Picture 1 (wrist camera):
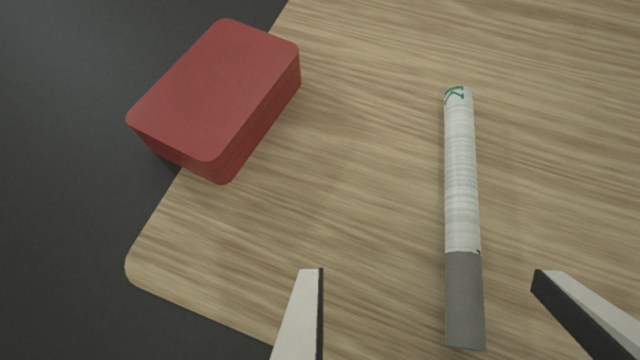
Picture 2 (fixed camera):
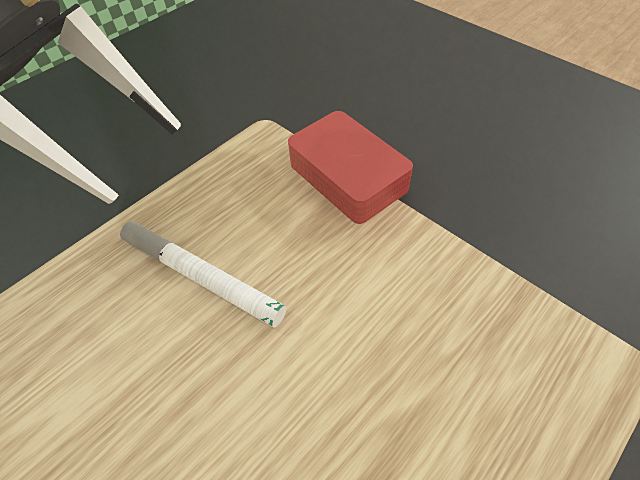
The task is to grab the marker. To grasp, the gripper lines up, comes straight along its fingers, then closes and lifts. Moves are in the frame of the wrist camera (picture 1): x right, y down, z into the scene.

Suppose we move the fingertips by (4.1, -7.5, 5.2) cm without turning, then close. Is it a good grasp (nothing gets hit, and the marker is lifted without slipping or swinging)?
No.

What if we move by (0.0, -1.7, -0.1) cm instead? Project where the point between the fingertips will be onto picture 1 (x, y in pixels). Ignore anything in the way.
(427, 223)

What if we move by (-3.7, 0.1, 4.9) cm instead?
(312, 248)

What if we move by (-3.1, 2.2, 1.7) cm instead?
(325, 325)
